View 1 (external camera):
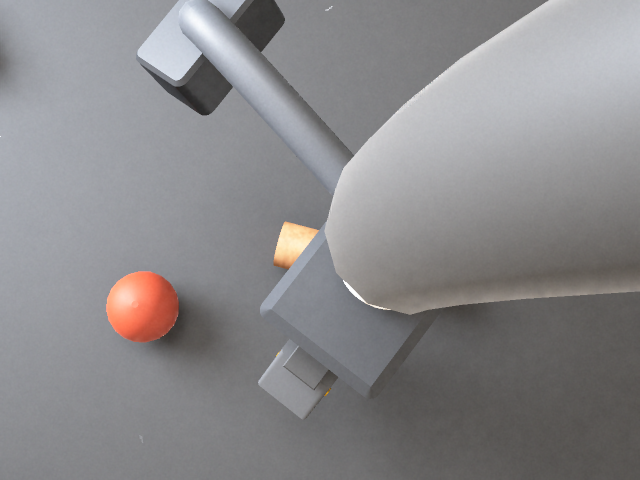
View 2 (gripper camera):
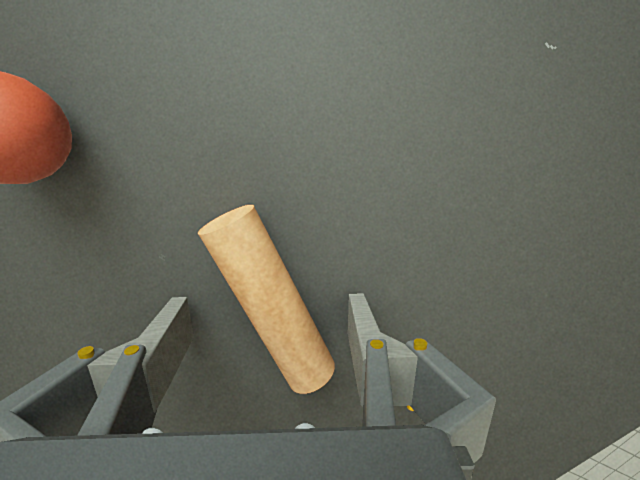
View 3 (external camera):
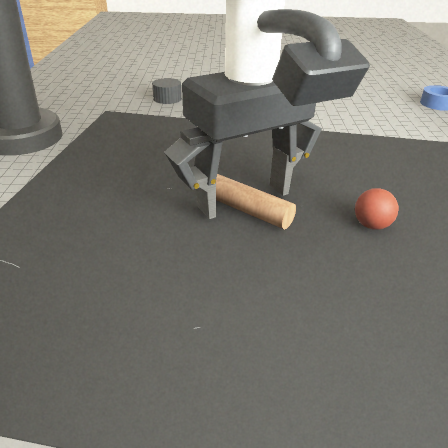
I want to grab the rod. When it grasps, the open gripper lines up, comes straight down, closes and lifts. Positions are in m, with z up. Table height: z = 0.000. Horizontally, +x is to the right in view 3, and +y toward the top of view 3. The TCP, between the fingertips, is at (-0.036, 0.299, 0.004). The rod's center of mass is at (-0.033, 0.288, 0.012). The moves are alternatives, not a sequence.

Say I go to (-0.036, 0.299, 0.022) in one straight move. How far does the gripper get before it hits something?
All the way

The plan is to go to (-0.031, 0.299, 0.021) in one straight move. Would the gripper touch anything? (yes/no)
no

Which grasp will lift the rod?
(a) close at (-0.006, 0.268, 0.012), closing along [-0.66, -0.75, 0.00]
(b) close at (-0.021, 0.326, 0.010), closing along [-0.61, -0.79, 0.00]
(a)

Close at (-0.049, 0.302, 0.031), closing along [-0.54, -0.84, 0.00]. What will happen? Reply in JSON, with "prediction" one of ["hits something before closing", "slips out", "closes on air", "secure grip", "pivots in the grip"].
{"prediction": "closes on air"}

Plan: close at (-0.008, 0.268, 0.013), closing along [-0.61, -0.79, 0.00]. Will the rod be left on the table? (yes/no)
no

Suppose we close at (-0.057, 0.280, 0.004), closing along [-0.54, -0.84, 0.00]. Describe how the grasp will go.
It's held firmly, and lifts cleanly.

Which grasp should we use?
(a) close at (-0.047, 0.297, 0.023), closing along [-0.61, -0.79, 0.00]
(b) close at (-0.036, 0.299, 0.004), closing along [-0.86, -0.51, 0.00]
(b)

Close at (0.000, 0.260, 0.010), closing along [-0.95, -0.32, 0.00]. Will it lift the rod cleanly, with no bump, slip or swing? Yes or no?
No

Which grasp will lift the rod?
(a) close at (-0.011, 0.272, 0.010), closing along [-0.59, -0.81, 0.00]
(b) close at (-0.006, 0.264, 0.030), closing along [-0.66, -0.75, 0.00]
(a)

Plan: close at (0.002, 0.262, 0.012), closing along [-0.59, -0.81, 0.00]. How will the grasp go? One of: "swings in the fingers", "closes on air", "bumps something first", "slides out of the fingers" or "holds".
holds
